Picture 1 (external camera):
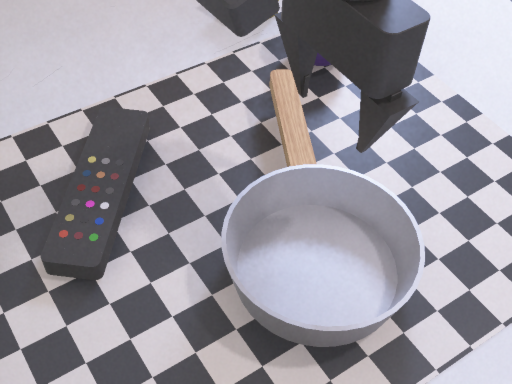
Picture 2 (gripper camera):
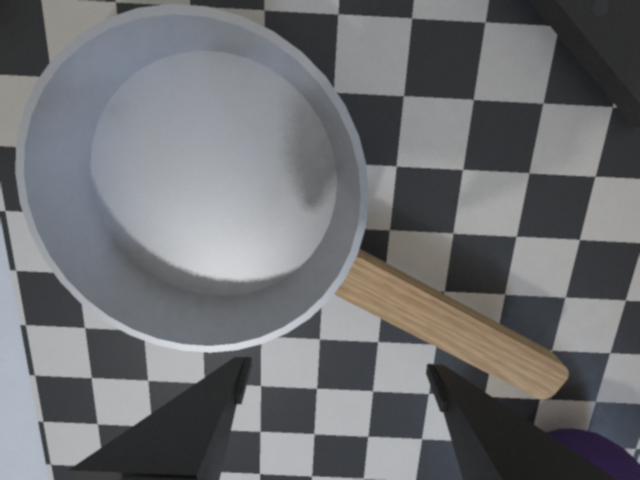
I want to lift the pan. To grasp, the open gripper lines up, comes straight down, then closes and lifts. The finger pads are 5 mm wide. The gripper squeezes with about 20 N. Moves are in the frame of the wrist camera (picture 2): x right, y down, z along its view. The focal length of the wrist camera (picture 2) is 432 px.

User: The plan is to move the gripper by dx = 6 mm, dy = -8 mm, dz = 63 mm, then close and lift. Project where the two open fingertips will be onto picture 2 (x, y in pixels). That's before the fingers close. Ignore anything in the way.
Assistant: [282, 311] and [407, 316]

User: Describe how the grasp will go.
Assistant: A finger hits the pan on the way in.
